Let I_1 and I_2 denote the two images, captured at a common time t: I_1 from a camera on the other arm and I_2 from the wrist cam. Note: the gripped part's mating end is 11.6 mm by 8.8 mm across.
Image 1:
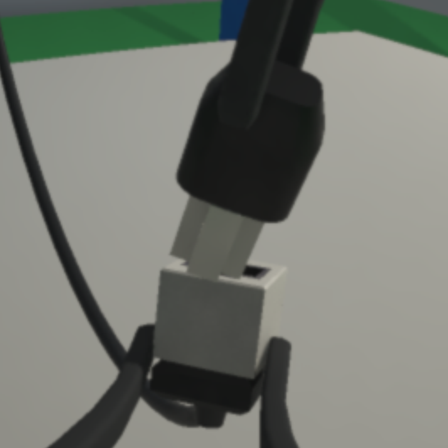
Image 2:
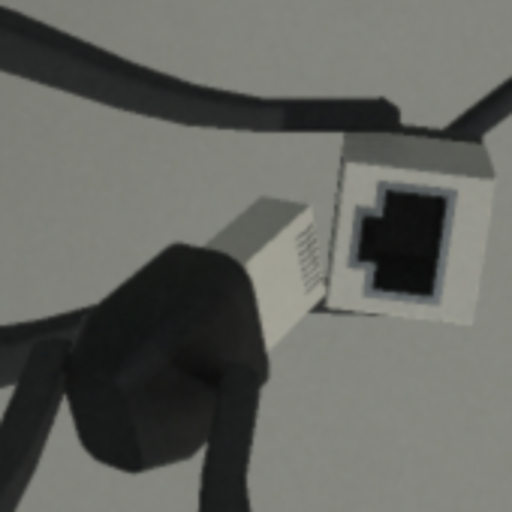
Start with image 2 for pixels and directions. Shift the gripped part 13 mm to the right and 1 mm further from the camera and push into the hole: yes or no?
No. Tilt the gripped part's back end 29.4° to the right and 18.5° nearer to the camera, pivoting on its leading end. Twist it 11.1° clockwise, as seen from its back end. Then make that move, and push it straight in.
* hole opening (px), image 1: [226, 267]
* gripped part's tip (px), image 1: [208, 254]
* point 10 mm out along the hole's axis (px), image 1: [233, 211]
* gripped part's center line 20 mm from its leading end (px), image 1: [245, 160]
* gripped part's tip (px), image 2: [295, 244]
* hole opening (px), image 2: [409, 243]
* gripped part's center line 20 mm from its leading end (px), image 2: [190, 339]
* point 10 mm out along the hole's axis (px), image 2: [412, 271]
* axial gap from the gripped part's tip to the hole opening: 5 mm
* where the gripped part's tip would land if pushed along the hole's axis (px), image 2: [297, 231]
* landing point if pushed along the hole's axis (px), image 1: [205, 283]
